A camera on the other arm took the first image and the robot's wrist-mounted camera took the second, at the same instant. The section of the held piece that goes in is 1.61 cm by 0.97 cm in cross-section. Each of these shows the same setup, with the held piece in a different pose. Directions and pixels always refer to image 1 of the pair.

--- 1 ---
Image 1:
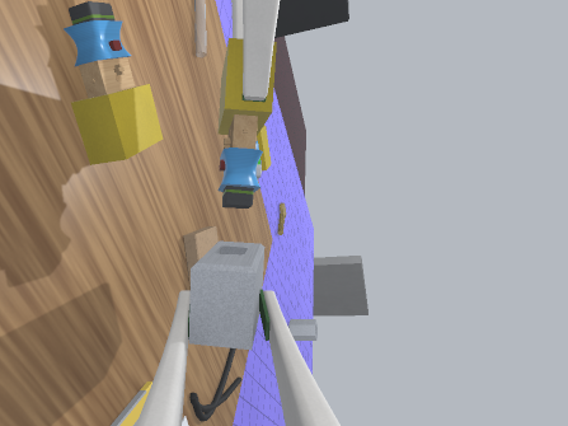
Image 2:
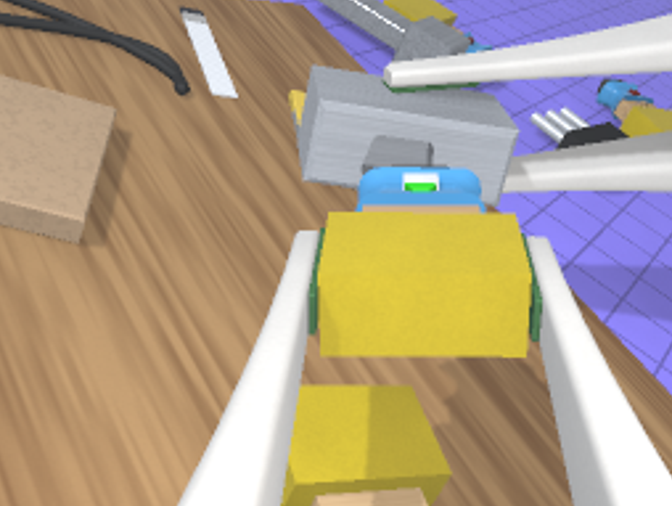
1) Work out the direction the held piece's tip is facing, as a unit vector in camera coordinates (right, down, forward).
[-0.06, 1.00, 0.01]

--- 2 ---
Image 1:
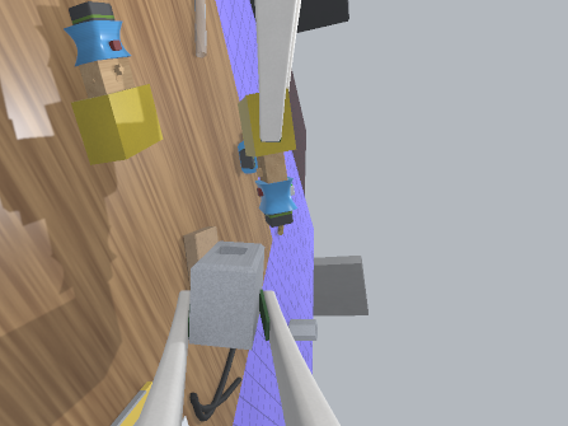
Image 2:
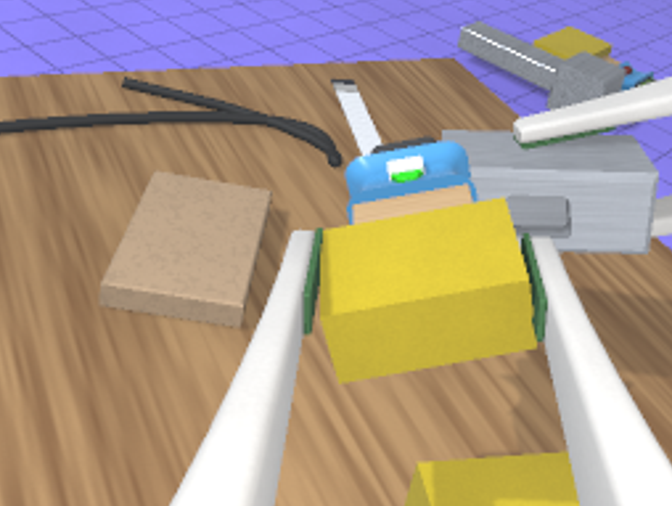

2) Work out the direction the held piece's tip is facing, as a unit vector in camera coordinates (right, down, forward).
[0.18, 0.96, 0.22]

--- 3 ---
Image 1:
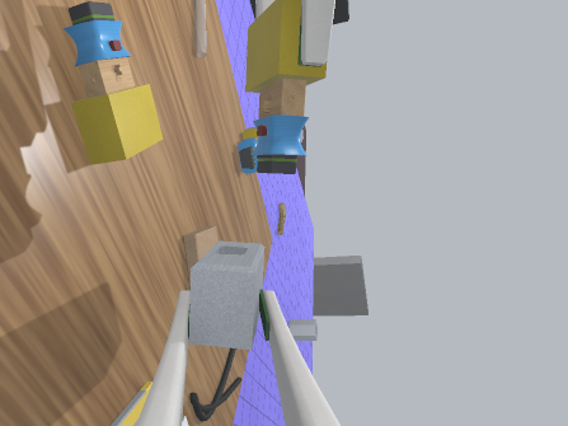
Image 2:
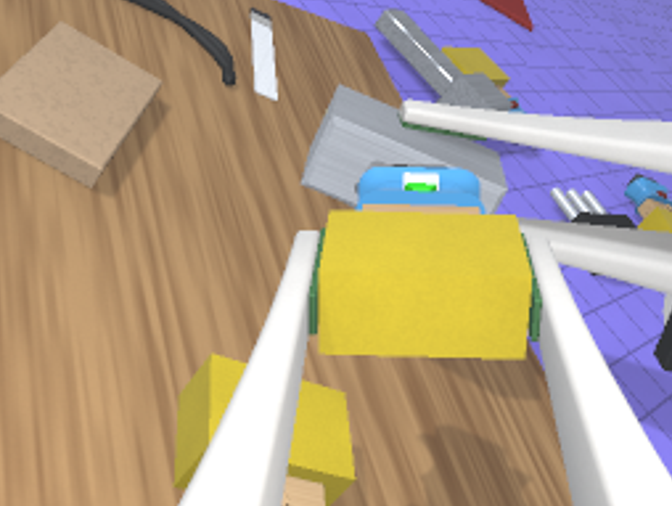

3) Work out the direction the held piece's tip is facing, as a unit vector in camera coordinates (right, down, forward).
[-0.03, 0.98, 0.17]

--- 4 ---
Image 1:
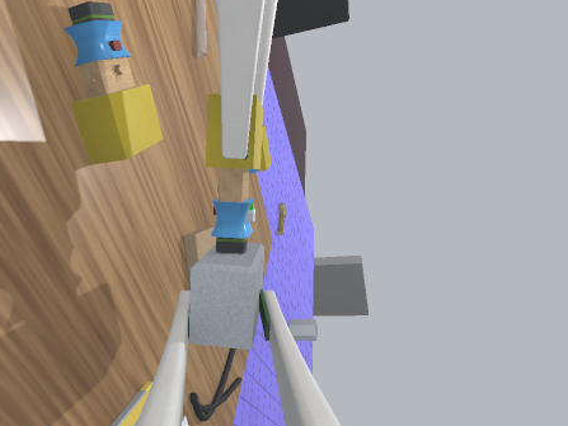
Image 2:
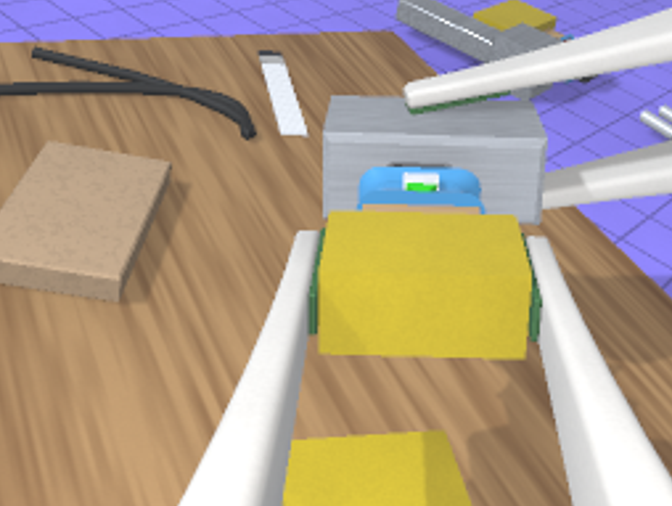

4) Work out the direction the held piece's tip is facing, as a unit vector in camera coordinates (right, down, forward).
[-0.03, 0.98, 0.17]

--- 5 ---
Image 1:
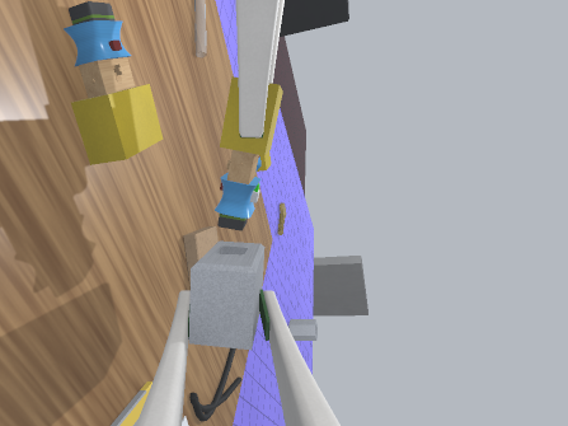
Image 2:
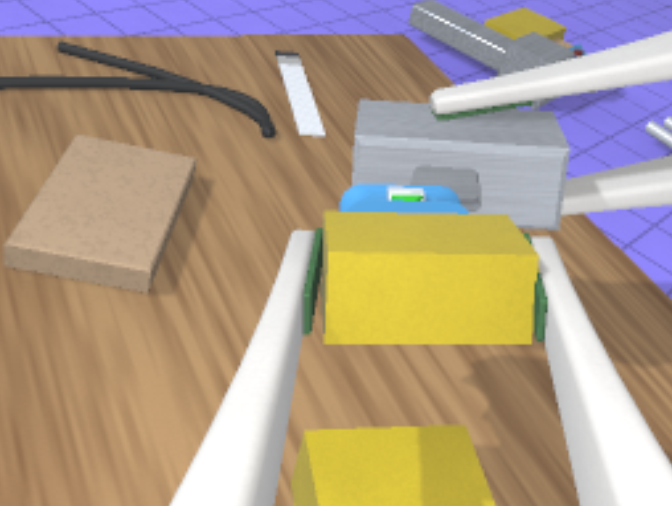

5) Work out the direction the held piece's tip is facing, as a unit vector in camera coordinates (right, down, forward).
[-0.17, 0.94, 0.30]

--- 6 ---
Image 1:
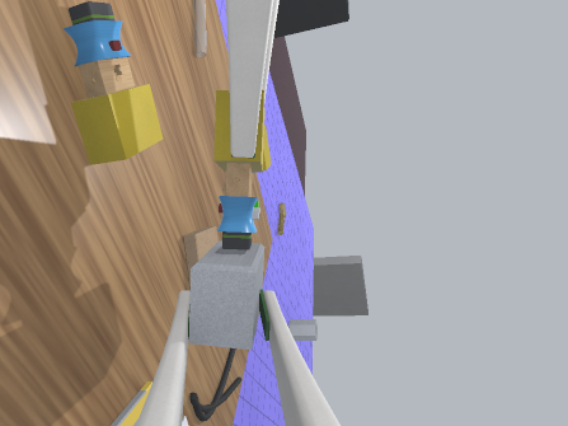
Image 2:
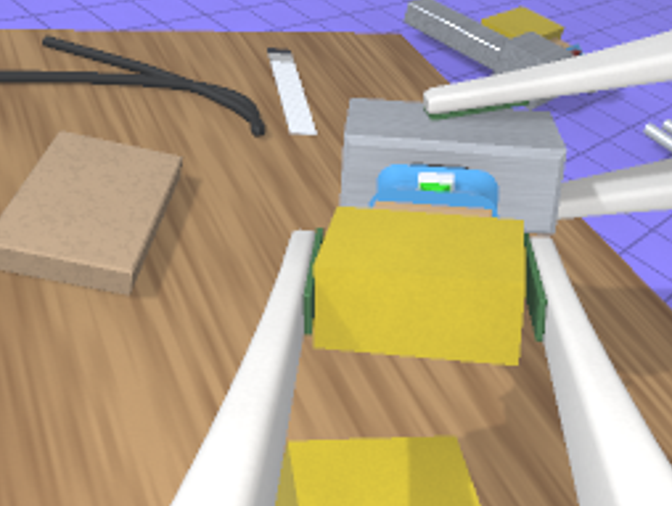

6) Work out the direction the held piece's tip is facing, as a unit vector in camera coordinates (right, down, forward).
[-0.04, 1.00, 0.07]
